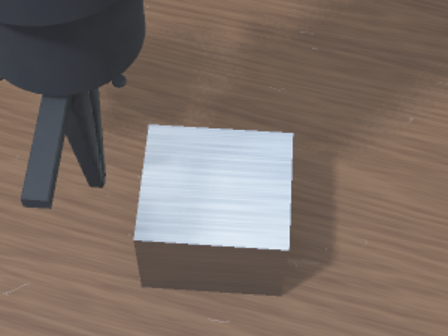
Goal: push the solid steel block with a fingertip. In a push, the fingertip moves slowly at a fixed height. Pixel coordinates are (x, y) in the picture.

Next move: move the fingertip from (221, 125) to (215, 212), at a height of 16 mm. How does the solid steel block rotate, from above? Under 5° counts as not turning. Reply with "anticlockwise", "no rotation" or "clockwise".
no rotation

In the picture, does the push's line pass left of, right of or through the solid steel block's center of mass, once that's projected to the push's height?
Through it

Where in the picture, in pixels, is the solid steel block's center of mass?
(216, 211)

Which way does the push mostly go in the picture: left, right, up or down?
down
